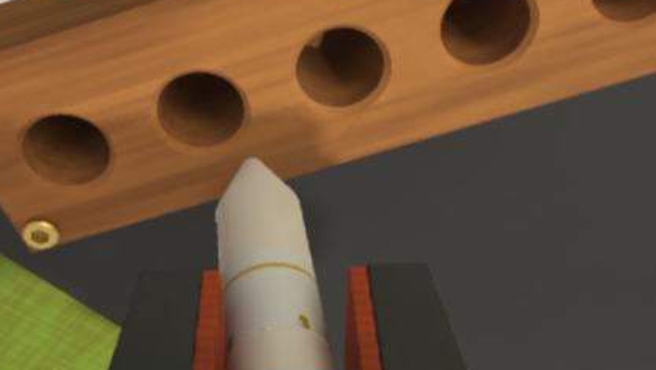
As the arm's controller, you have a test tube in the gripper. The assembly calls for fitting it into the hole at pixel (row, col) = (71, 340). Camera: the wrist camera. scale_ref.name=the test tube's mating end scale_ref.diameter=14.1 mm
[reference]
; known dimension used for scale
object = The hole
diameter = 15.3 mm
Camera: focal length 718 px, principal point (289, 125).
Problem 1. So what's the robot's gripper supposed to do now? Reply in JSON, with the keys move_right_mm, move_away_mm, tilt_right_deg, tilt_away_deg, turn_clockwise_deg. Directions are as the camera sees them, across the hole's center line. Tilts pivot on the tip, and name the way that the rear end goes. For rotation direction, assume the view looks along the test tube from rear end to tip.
{"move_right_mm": 17.8, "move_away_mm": -16.4, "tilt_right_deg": -3, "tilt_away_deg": -4, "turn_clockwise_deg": 0}
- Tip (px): (252, 165)
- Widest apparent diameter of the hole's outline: 90 px
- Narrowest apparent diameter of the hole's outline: 79 px
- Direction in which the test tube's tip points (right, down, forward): [-0.13, -0.57, 0.81]
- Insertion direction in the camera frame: [-0.07, -0.52, 0.85]
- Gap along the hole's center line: 0.3 mm
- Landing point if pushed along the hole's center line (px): (251, 164)
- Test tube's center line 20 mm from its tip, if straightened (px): (254, 237)
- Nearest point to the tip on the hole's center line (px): (341, 72)
